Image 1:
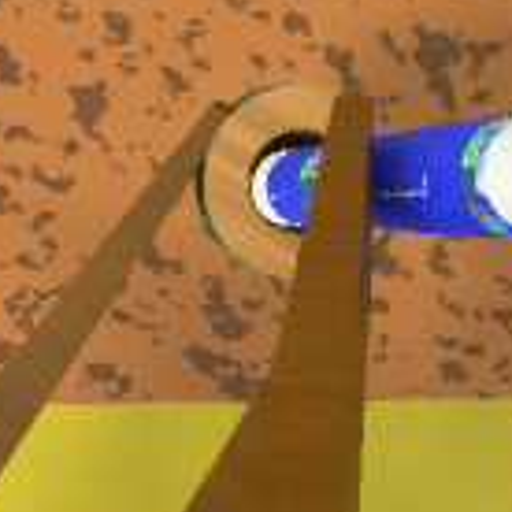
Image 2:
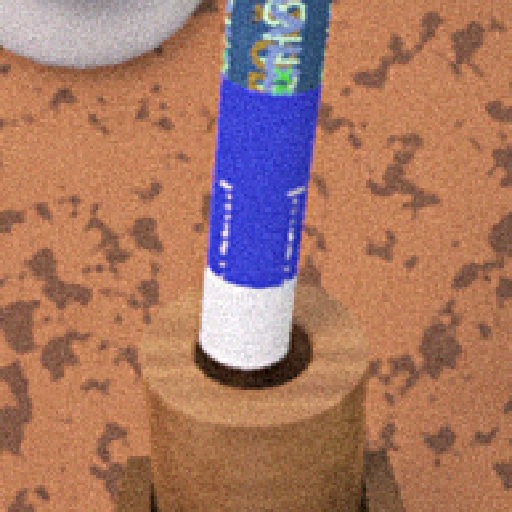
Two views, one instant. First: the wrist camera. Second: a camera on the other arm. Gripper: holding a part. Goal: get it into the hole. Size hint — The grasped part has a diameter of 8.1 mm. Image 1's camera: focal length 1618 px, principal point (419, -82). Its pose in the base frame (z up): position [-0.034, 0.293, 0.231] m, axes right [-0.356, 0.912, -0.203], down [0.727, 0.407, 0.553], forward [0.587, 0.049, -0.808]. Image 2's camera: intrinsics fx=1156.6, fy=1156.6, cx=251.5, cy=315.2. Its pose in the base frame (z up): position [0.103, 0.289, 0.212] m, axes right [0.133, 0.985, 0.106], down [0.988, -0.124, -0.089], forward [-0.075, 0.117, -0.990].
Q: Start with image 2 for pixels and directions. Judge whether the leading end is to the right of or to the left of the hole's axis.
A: left

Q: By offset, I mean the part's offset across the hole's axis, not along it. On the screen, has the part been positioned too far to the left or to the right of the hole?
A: It has been positioned too far to the left.

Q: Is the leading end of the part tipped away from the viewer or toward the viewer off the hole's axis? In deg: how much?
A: toward, 5.9°

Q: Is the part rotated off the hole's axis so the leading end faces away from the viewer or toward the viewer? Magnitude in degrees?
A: toward, 5.9°

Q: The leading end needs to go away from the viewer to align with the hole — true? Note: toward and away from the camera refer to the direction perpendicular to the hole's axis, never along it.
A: yes

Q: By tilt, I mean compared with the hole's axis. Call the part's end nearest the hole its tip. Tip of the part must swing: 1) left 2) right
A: 2

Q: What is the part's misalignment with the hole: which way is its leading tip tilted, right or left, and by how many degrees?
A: Left, 6.7 degrees
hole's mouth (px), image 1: (301, 181)
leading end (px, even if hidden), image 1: (286, 187)
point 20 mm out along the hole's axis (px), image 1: (310, 183)
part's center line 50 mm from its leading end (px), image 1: (404, 181)
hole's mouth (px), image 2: (253, 347)
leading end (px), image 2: (243, 350)
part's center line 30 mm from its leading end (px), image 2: (276, 36)
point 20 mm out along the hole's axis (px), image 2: (248, 163)
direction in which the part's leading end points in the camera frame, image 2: [-0.09, 0.84, 0.54]
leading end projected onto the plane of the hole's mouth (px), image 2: (243, 357)
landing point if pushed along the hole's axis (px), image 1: (286, 187)
